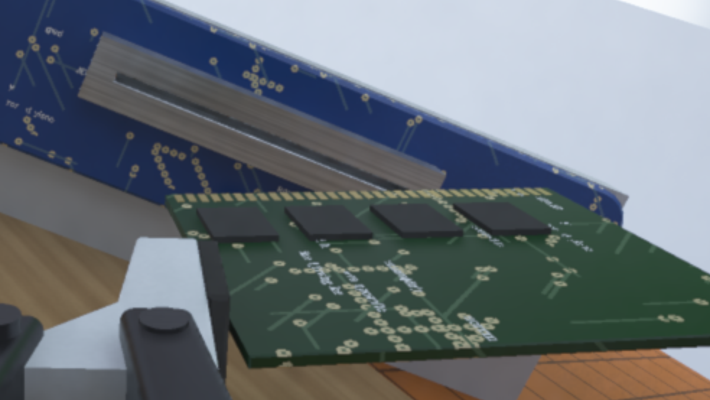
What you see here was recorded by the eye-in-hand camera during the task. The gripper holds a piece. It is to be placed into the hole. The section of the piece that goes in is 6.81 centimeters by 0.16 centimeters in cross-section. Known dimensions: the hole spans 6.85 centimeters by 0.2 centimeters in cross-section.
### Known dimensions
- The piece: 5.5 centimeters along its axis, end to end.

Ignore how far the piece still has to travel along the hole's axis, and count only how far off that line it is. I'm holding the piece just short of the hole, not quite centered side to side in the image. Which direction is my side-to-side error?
Rightward.
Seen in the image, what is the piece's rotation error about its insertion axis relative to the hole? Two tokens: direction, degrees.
anticlockwise 20.7
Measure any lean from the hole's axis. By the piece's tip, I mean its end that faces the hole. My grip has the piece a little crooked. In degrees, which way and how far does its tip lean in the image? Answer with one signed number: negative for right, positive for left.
7.7°
